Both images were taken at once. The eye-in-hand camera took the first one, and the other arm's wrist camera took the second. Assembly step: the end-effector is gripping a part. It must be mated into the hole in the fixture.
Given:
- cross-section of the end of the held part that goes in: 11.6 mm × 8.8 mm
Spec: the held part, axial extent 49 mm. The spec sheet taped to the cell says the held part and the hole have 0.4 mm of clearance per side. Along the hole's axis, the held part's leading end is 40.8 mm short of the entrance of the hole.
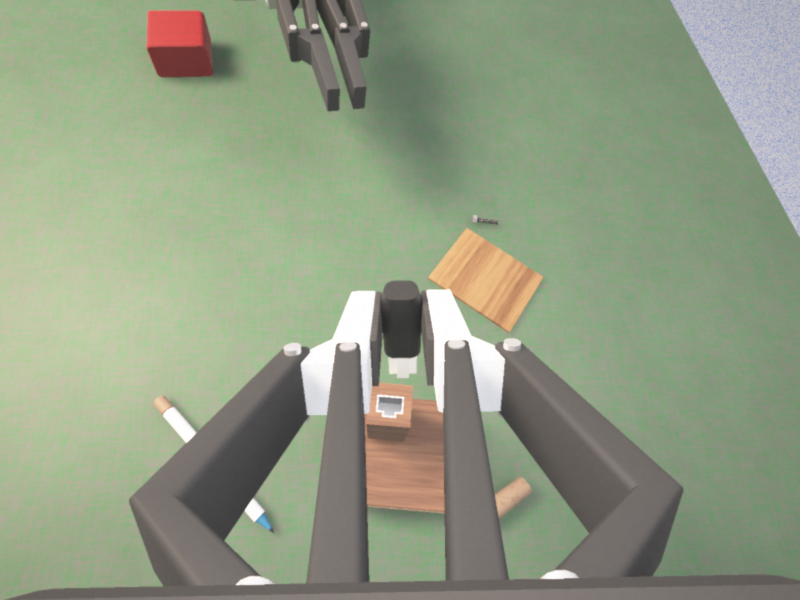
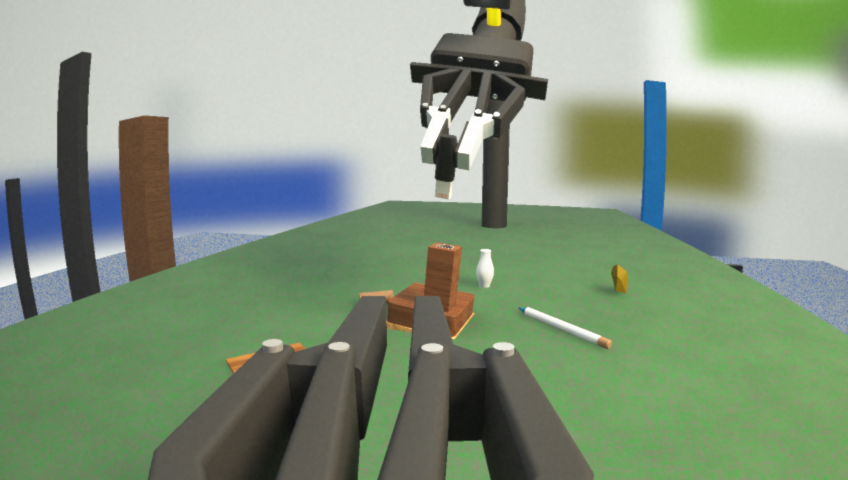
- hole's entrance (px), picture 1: (390, 404)
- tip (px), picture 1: (402, 367)
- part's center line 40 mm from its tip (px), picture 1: (401, 307)
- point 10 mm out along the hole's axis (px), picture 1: (390, 400)
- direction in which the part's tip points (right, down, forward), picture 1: [0.02, 0.66, 0.75]
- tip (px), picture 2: (442, 197)
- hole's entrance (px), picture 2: (445, 246)
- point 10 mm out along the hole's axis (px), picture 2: (446, 234)
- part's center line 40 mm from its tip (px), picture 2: (447, 147)
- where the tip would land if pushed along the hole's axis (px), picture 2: (438, 247)
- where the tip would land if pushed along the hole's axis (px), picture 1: (398, 390)
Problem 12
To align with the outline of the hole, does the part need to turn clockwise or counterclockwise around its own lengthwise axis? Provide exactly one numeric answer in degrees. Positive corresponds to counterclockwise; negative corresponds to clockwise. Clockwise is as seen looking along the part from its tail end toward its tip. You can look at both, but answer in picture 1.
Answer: -5
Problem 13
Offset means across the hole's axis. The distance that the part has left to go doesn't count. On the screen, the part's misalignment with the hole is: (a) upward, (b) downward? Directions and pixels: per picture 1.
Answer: (a) upward
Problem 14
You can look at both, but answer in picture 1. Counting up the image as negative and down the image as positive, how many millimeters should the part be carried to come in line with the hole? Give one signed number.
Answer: +7.5 mm
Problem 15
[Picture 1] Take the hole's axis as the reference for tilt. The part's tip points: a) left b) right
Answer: b
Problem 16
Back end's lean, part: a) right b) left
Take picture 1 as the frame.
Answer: b
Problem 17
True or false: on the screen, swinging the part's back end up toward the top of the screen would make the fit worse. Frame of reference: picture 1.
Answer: True
